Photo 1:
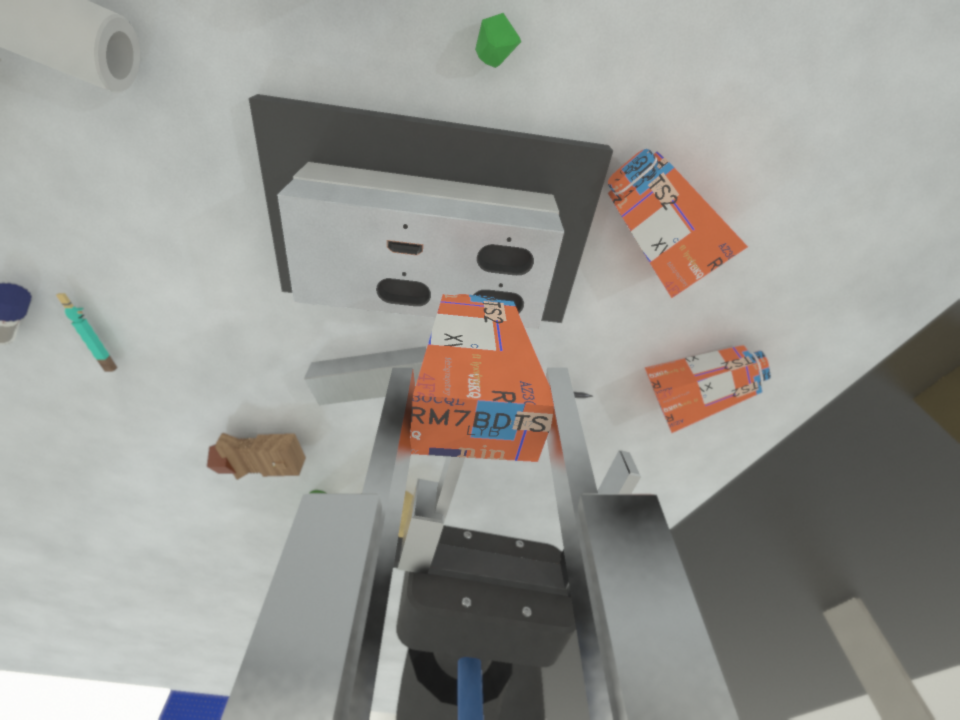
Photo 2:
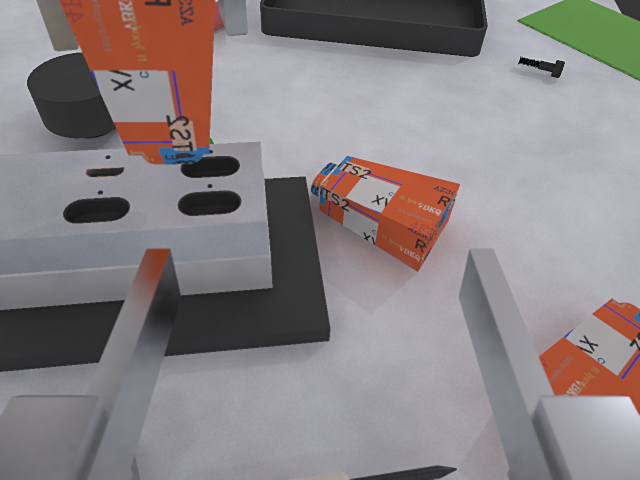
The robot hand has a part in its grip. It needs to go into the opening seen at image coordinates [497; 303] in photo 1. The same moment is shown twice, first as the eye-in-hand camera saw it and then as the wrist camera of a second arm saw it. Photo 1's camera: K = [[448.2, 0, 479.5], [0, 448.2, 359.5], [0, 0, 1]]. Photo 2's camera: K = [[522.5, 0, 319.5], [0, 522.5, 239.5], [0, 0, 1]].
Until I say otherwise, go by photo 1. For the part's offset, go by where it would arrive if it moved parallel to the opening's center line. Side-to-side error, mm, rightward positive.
-10 mm
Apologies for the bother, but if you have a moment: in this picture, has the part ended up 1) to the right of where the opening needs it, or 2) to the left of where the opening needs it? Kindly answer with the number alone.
2
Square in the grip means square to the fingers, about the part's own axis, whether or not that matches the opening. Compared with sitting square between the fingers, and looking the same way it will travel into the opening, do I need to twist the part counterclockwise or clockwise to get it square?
counterclockwise
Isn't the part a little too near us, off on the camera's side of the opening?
Yes
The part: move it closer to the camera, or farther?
Farther
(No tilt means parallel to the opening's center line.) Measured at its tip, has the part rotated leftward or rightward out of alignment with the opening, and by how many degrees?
Leftward, 2°
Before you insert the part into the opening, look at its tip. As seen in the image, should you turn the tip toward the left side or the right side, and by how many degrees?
The right side, 2 degrees
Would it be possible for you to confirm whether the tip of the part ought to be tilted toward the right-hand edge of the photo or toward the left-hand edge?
It ought to be tilted toward the right-hand edge.
